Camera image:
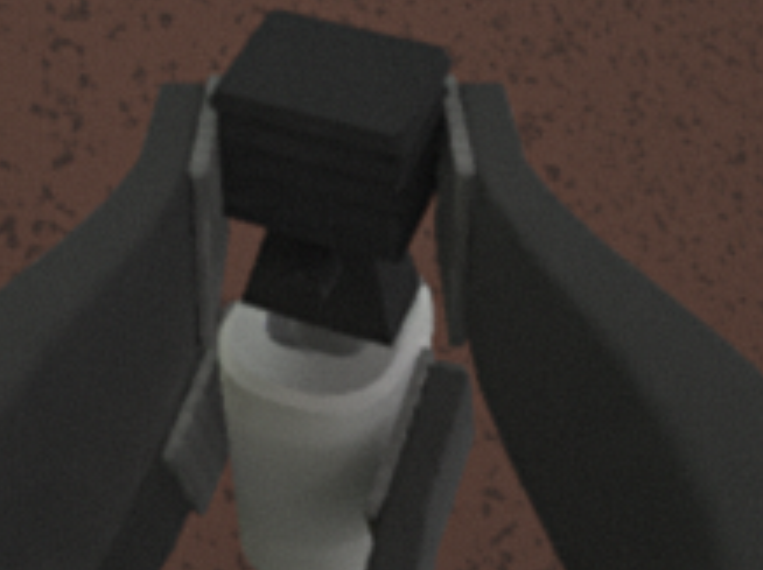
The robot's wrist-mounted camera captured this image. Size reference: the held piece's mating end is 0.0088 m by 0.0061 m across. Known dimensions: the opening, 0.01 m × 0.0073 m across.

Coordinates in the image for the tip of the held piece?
(331, 333)
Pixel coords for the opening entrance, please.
(308, 326)
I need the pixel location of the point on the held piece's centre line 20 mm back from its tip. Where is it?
(331, 201)
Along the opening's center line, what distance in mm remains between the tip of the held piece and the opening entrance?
2.0 mm
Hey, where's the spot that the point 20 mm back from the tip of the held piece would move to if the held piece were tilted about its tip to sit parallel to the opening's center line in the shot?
(327, 199)
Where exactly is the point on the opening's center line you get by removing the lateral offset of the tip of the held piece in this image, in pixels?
(308, 314)
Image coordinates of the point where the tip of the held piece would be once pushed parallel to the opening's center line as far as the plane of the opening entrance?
(331, 345)
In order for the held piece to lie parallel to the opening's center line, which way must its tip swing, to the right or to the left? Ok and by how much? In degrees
1° right
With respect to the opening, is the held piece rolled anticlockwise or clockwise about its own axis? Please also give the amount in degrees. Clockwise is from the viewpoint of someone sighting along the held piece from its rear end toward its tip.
1° anticlockwise
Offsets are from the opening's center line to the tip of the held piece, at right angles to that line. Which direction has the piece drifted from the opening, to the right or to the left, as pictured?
It has drifted to the right.
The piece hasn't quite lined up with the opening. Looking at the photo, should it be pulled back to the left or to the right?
It should be pulled back to the left.
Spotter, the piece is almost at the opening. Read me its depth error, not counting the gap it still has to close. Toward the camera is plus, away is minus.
+3.0 mm
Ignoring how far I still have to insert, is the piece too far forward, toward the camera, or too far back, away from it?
It's too far forward.
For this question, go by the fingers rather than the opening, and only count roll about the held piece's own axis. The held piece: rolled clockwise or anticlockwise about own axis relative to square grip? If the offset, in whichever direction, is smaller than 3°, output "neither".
clockwise
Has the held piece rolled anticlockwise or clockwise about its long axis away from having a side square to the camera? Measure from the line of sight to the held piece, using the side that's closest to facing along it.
clockwise
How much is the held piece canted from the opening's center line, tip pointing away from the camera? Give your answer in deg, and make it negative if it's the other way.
1
